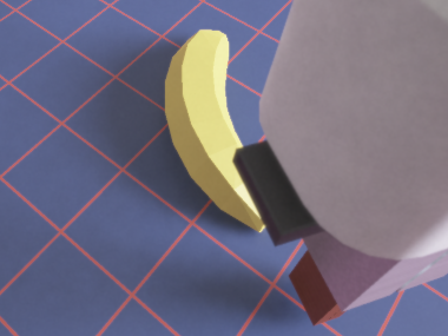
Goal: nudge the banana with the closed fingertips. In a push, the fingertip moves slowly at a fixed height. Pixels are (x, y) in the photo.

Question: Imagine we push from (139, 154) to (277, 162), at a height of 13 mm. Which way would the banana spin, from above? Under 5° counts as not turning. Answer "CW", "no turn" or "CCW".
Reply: CCW
